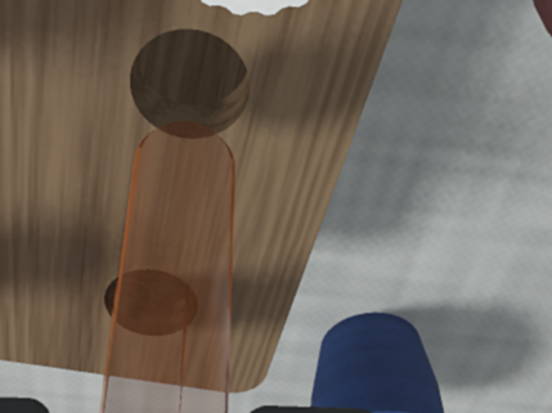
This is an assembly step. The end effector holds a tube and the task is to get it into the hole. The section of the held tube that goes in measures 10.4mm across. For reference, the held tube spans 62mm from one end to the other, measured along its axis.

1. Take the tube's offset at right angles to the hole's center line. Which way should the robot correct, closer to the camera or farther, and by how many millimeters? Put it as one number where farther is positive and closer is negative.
-1.2 mm

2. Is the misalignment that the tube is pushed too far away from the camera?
Yes

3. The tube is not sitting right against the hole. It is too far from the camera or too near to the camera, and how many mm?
Too far from the camera, by 1.2 mm.
